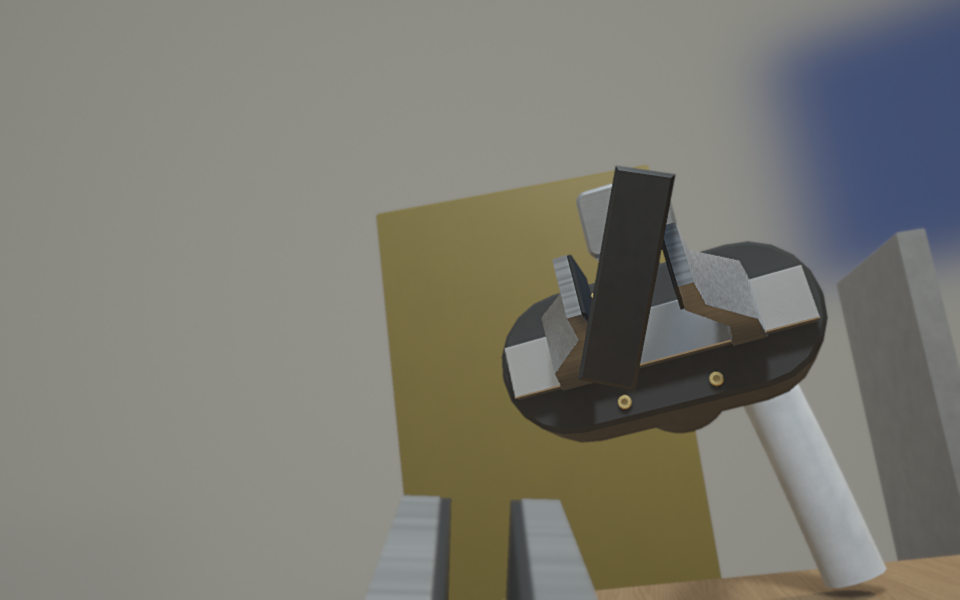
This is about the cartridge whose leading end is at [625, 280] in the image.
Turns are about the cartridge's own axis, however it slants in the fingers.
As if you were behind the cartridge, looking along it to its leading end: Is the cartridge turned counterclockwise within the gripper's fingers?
yes
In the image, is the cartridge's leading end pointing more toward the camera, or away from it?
toward
